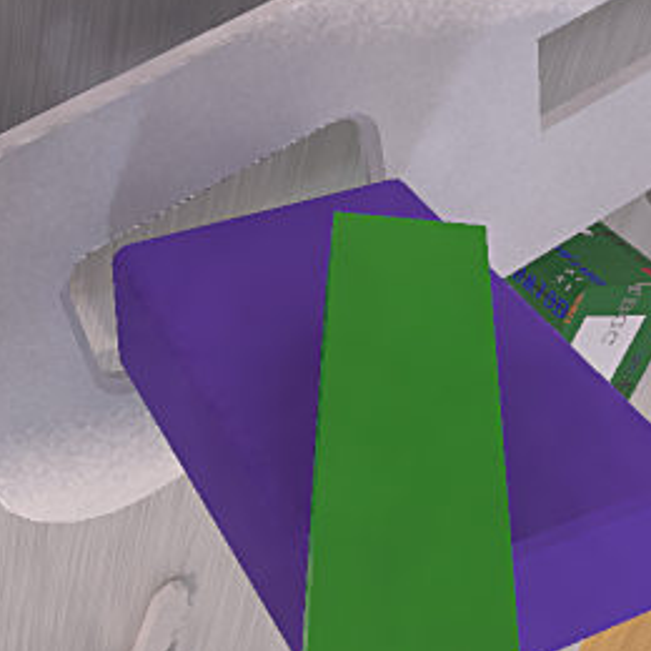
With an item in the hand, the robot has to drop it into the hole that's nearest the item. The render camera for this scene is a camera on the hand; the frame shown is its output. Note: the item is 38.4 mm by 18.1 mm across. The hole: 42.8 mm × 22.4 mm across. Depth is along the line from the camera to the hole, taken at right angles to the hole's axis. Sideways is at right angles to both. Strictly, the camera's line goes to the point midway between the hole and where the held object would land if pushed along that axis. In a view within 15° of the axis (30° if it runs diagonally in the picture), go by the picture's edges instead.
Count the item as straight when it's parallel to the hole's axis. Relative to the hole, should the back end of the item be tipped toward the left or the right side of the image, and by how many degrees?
Toward the right side, 3.4 degrees
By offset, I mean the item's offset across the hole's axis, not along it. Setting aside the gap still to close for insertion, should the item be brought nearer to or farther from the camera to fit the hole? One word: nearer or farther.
farther
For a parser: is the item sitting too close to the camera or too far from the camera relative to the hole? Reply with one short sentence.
It is too close to the camera.
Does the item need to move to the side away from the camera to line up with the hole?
Yes
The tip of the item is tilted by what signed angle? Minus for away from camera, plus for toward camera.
-5.9°
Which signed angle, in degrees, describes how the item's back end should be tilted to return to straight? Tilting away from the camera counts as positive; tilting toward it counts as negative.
+5.9°
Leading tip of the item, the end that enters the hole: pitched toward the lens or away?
Away
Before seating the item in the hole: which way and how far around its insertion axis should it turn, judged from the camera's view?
counterclockwise 13.7°
